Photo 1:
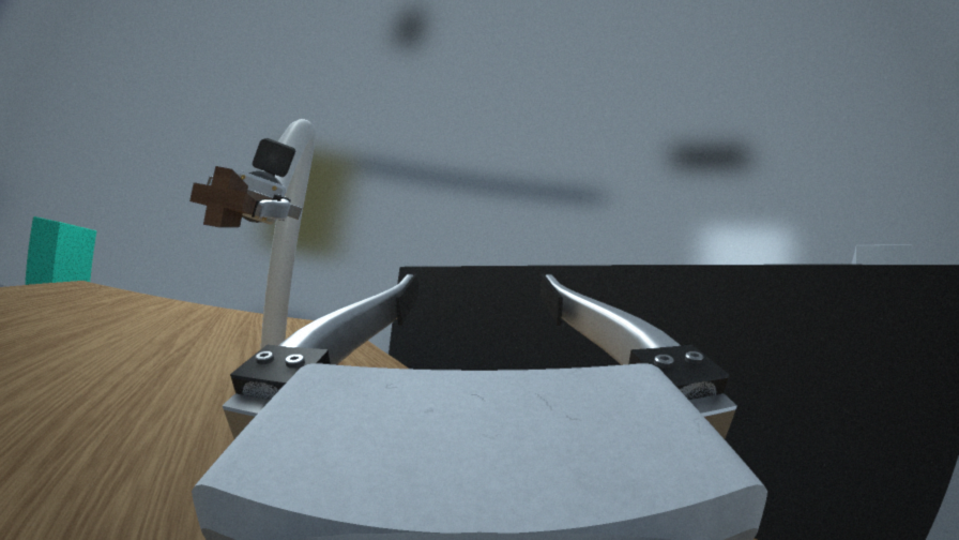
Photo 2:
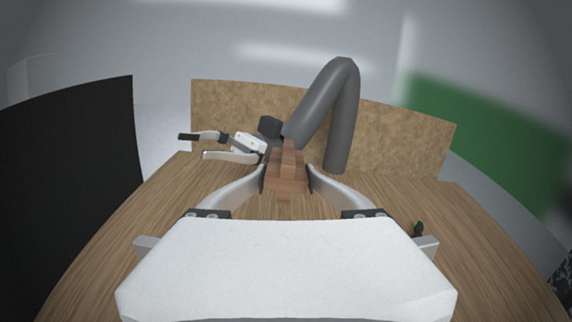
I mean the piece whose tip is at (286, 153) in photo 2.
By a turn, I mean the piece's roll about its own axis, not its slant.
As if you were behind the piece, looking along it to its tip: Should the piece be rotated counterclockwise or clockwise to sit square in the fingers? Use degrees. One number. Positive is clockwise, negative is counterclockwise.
-7.4
